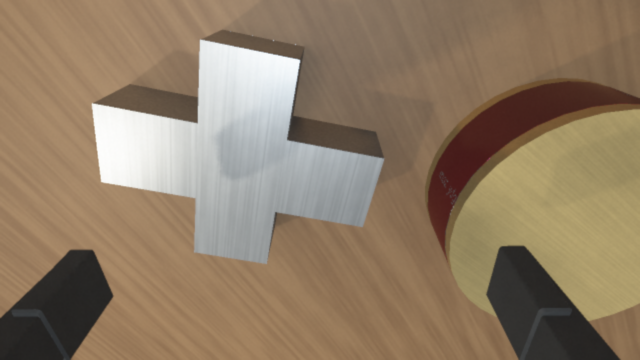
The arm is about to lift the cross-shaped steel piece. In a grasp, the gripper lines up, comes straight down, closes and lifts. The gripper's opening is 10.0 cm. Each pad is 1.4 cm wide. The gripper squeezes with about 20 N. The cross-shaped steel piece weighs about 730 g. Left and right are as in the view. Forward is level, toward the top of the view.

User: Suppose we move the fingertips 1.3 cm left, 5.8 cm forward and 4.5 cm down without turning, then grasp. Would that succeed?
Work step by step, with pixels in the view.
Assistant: Open fingertips: (86, 16) and (428, 6)
Their height above the table: 1.5 cm
Way in: clear.
The fingers overlap it by 0.9 cm from their tips.
They meet a corner or a slope.
That's too steep for friction to hold.
Answer: No
